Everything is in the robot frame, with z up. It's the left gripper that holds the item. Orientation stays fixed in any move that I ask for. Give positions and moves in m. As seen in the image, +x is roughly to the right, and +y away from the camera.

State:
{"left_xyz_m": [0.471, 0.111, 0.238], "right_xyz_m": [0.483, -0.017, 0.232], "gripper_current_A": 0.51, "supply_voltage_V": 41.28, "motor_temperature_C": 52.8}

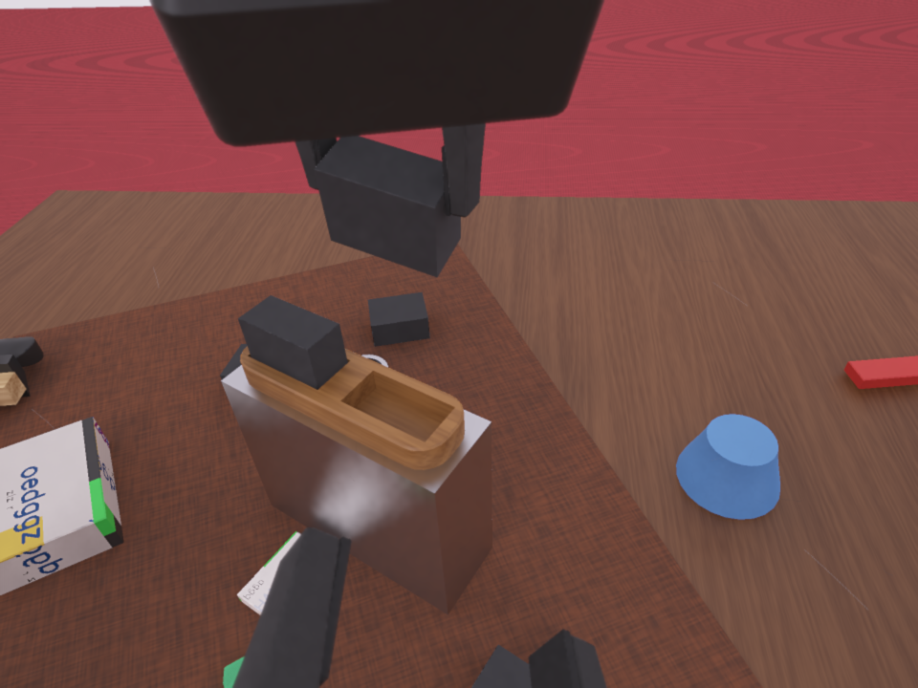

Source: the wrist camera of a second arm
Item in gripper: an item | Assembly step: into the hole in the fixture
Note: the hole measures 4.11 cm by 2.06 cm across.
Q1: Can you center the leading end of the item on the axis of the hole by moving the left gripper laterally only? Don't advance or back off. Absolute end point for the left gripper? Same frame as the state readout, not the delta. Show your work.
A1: Now at [0.471, 0.111, 0.238]
Move by [-0.007, -0.011, 0.000]
x: 0.471 - 0.007 = 0.464
y: 0.111 - 0.011 = 0.100
z: 0.238 + 0.000 = 0.238
=> [0.464, 0.100, 0.238]
